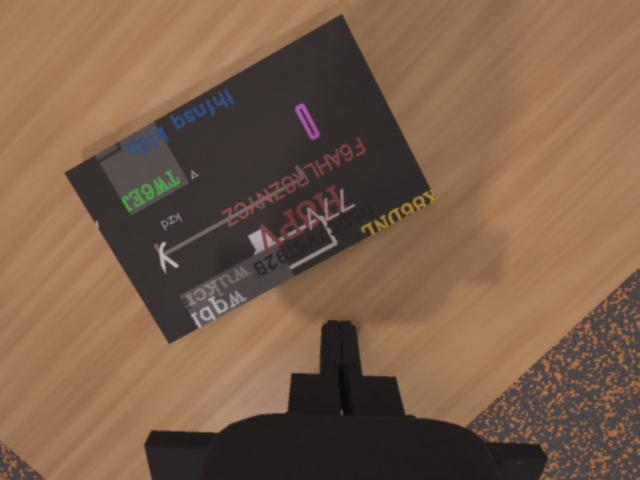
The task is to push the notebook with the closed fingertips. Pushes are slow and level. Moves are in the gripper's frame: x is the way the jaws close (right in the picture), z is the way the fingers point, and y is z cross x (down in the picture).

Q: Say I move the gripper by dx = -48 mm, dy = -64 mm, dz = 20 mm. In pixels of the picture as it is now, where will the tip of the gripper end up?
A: (238, 193)

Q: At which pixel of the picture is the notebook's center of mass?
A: (254, 187)

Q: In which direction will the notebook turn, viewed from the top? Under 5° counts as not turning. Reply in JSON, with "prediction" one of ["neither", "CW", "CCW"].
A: {"prediction": "CW"}

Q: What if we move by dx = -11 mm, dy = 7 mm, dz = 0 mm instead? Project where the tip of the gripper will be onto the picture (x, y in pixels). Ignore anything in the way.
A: (312, 353)

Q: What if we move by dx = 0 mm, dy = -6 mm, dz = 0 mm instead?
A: (337, 332)
